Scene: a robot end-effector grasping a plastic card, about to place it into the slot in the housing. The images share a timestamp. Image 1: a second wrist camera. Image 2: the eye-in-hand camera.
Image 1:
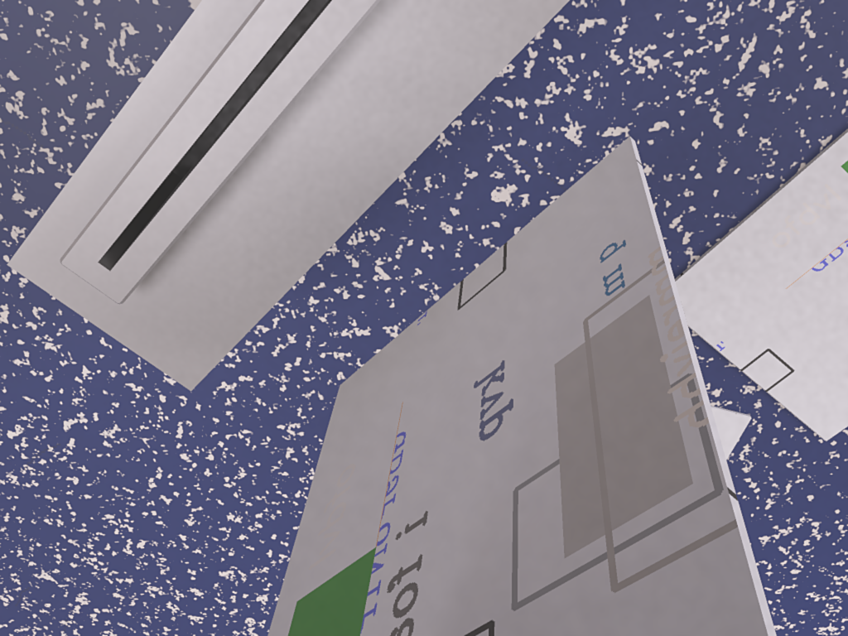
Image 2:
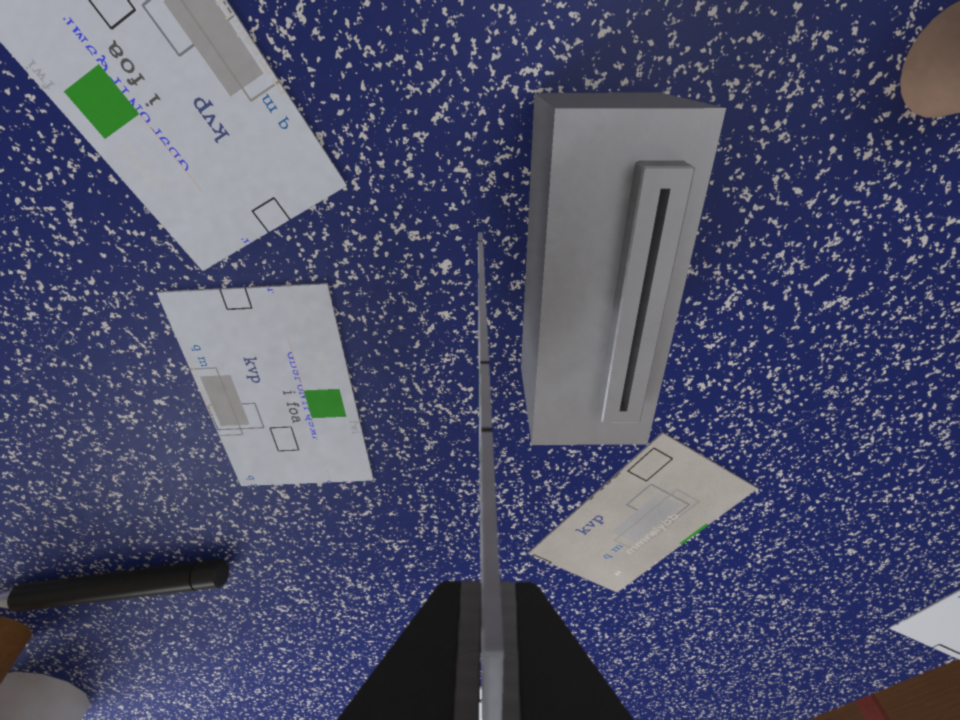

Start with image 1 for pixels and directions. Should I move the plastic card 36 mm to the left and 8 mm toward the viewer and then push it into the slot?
Not yet. Tilt the plastic card's tail end 2° to the right and 4° toward the viewer, pivoting on its tip. Then make that move, and slide it straight in.
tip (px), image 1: (470, 276)
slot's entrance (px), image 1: (219, 124)
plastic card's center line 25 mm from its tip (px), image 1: (458, 398)
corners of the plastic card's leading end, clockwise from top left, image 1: (346, 379), (620, 143), (625, 148), (350, 382)
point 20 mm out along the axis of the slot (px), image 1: (170, 185)
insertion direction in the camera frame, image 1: [0.04, -0.51, 0.86]
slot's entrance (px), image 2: (641, 314)
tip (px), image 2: (480, 351)
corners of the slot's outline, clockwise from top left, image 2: (660, 190), (670, 190), (627, 410), (619, 410)
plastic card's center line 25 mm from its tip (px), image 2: (481, 413)
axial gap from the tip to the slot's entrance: 3 mm
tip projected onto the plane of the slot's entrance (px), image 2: (480, 344)
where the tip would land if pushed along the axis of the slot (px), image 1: (470, 265)
